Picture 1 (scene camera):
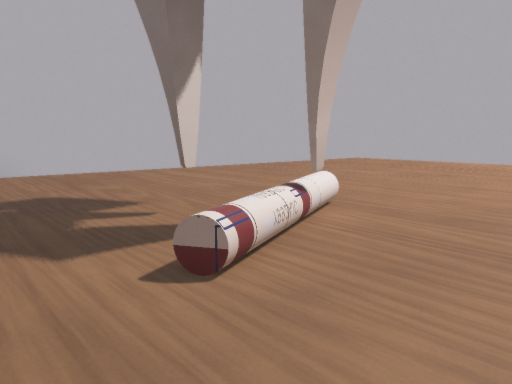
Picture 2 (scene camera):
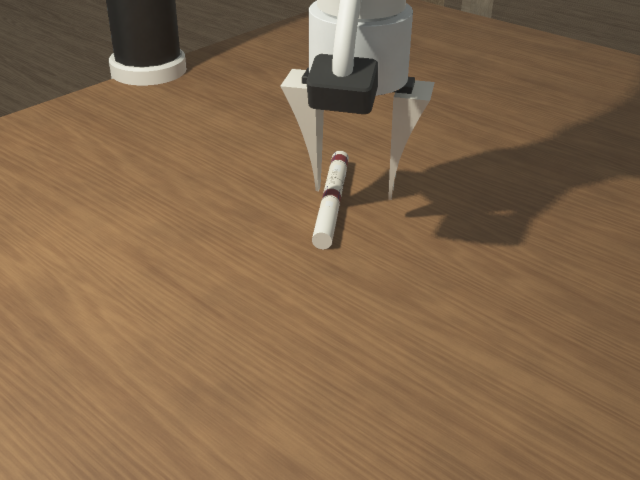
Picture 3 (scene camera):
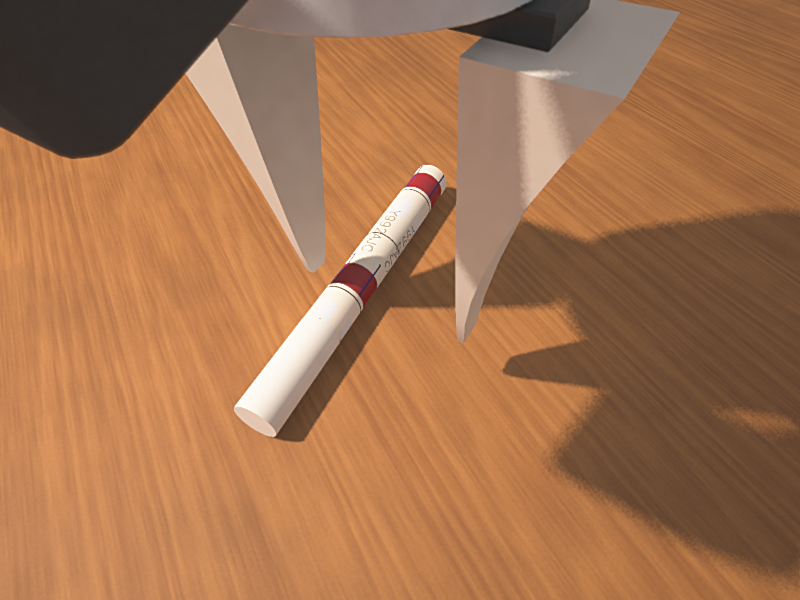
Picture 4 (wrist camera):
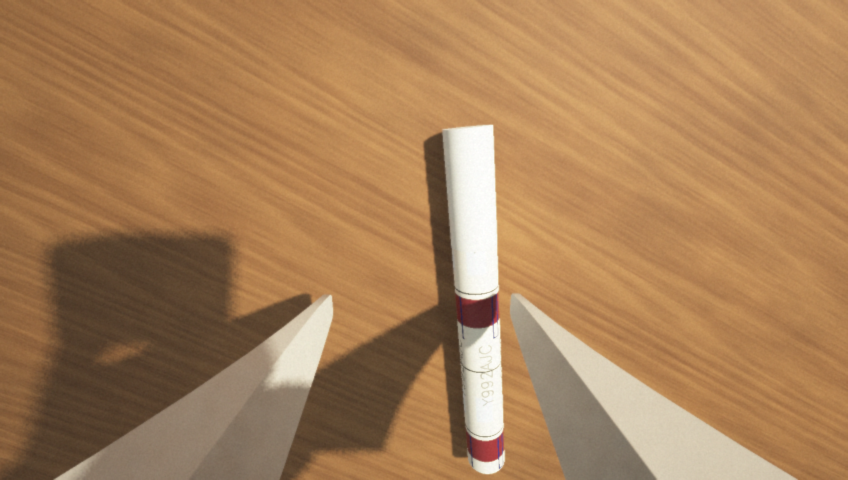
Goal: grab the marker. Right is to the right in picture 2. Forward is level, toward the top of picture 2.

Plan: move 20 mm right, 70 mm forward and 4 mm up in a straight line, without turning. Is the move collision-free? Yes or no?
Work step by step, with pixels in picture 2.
Path of the gripper's tip: [353, 193] to [372, 150]
Height above the table: 21 mm to 25 mm
Nothing is in the way.
Answer: Yes
